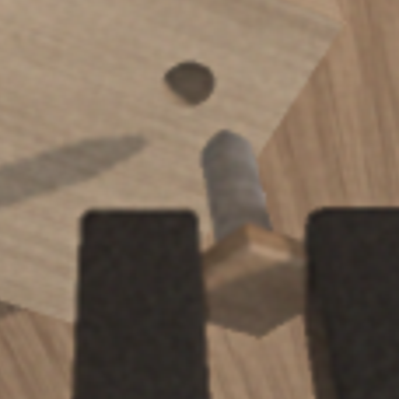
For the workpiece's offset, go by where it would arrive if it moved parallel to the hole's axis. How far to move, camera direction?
4.5 mm toward the camera.
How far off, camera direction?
4.5 mm too far from the camera.
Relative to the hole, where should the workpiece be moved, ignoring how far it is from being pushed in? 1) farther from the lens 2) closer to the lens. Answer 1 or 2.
2
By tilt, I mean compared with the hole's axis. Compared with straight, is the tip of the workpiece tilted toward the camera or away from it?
The tip is tilted 5° away from the camera.
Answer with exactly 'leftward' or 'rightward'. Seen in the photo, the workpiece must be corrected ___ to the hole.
leftward
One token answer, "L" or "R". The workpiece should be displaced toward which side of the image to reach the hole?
L
